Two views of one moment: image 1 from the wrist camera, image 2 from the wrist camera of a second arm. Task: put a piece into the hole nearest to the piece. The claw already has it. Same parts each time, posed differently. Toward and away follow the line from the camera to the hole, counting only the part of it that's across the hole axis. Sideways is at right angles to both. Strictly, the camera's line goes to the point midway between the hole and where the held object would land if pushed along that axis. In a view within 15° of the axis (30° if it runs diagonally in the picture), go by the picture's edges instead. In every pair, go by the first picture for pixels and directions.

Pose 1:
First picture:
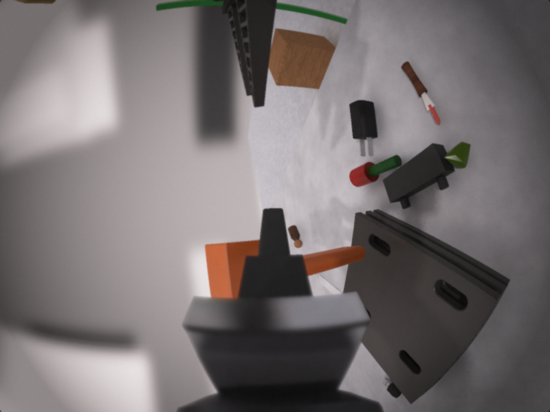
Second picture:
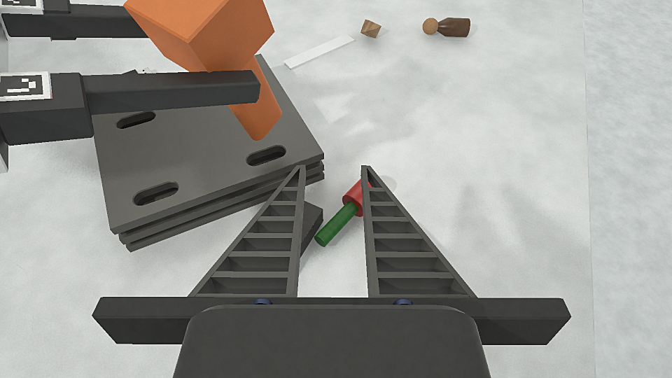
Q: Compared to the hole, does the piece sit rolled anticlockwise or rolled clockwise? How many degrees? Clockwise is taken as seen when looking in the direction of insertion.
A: 26.7 deg anticlockwise

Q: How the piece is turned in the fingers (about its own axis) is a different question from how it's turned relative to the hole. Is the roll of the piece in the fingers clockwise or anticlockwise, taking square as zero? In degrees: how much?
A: 25.4 deg anticlockwise

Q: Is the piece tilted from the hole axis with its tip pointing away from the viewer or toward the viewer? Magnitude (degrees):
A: 17.9 deg away

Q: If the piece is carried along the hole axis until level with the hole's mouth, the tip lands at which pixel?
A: (373, 247)

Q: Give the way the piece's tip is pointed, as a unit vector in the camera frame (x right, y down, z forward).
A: [0.85, -0.01, 0.53]

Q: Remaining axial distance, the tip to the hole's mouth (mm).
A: 25.4 mm

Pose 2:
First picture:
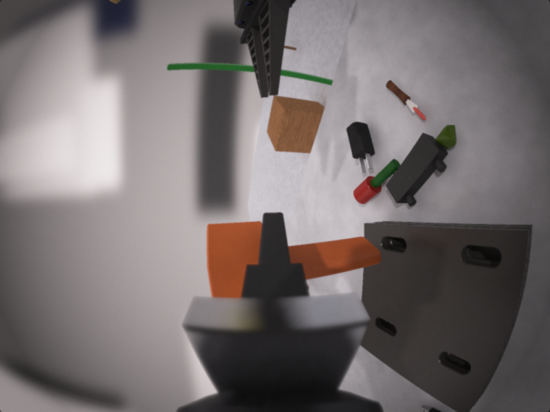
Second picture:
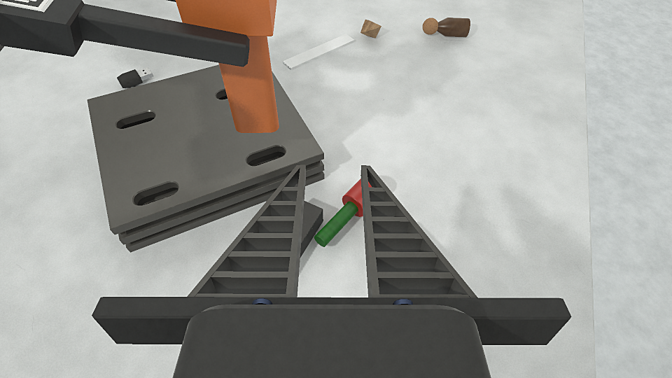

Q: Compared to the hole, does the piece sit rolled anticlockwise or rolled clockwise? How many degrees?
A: 24.4 deg clockwise

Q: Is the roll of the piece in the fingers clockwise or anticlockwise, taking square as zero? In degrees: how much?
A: 5.7 deg clockwise

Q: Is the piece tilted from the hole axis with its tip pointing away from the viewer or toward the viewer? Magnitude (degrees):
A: 0.6 deg toward

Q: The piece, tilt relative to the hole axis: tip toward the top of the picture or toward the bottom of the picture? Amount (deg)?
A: 0.8 deg up

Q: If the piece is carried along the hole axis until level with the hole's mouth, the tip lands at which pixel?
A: (394, 244)

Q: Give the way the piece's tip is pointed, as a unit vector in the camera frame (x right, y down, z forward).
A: [0.96, -0.04, 0.28]

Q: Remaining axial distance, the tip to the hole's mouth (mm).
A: 29.6 mm

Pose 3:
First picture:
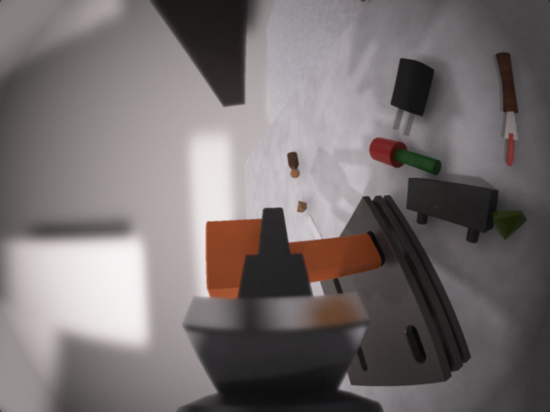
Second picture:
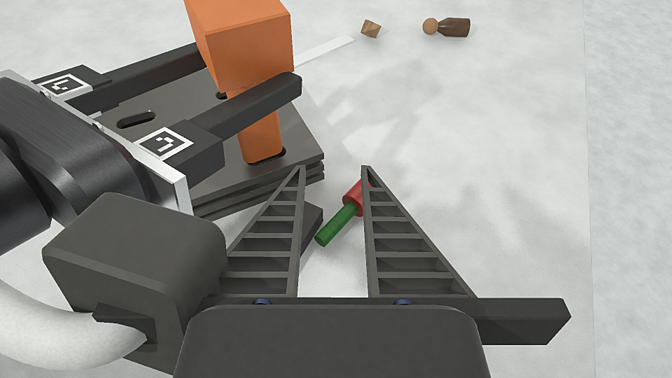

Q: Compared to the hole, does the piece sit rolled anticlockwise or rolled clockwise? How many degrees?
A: 1.0 deg anticlockwise

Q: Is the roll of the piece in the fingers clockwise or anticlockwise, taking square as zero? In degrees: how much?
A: 28.9 deg clockwise

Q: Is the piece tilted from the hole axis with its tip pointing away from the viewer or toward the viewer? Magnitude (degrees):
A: 1.3 deg away

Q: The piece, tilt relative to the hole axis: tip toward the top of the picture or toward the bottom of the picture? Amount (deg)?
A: 0.7 deg down

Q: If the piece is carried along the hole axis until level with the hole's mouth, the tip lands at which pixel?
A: (377, 249)

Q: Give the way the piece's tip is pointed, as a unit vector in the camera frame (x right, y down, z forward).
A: [0.97, -0.04, 0.24]

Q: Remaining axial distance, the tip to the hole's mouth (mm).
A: 5.2 mm

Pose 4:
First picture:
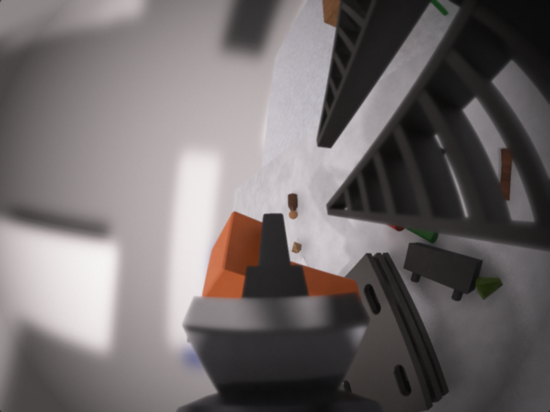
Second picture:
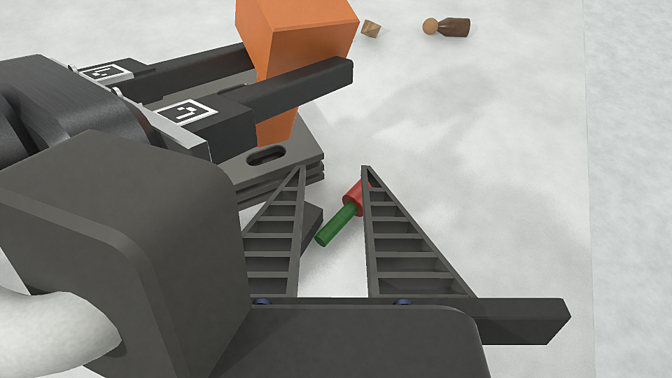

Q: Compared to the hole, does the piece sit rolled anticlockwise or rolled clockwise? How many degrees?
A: 0.7 deg anticlockwise

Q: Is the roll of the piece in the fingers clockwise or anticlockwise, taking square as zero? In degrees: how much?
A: 22.9 deg clockwise

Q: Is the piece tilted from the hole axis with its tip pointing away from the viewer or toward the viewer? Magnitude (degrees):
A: 10.1 deg away

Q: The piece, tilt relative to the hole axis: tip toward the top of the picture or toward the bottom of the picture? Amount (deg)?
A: 13.3 deg down

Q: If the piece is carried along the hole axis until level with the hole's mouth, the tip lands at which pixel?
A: (374, 292)

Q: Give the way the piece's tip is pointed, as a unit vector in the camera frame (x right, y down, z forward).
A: [0.87, 0.38, 0.32]

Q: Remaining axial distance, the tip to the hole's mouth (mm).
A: 23.2 mm

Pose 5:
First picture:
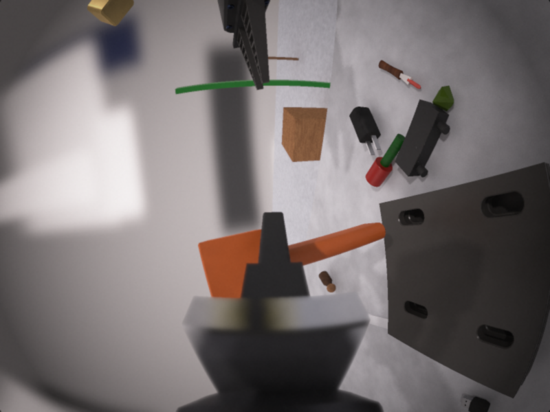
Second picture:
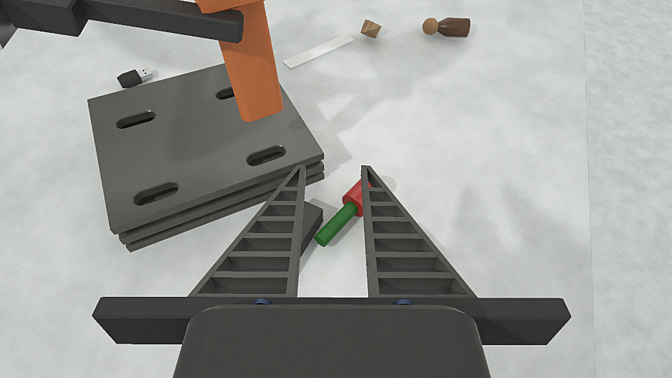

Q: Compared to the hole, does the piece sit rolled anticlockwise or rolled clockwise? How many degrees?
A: 0.1 deg anticlockwise

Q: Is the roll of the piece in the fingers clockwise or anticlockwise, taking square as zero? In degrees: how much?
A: 24.8 deg anticlockwise

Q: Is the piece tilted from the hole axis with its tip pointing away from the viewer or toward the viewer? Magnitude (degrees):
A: 1.3 deg away

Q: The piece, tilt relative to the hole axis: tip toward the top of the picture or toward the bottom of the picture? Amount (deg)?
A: 5.3 deg up

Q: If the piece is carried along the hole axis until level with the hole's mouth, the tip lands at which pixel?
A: (407, 222)

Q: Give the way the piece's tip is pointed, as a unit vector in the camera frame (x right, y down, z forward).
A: [0.95, -0.20, 0.22]

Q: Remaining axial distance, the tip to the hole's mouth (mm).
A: 37.3 mm

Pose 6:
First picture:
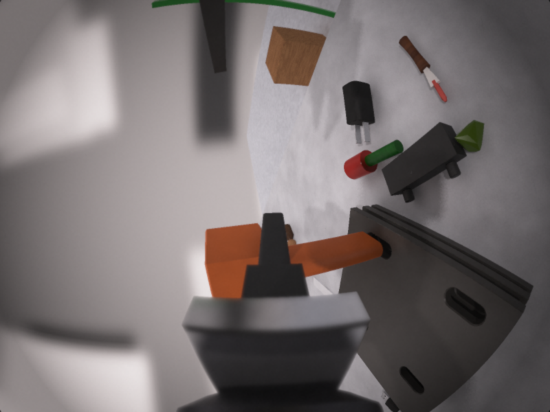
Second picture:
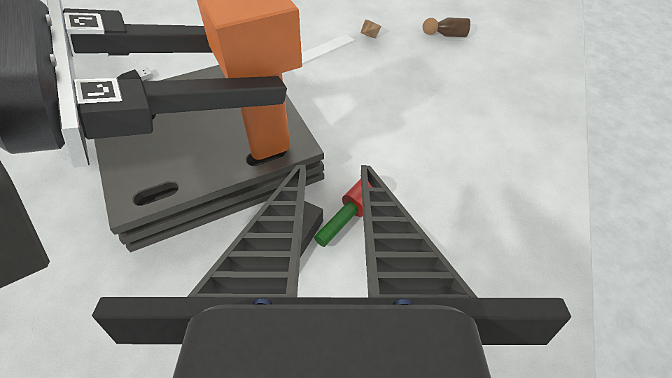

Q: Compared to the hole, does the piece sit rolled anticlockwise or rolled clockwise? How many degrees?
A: 0.0 deg

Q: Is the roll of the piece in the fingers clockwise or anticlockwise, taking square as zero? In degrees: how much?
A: 0.0 deg

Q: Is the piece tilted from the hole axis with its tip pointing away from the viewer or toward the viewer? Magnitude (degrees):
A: 0.0 deg

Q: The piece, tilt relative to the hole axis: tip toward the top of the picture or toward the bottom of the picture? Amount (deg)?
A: 0.0 deg

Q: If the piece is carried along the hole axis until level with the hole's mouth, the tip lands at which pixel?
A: (373, 242)

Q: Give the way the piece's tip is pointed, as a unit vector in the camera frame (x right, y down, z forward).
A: [0.96, -0.11, 0.26]

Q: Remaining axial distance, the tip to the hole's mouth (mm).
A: 3.0 mm
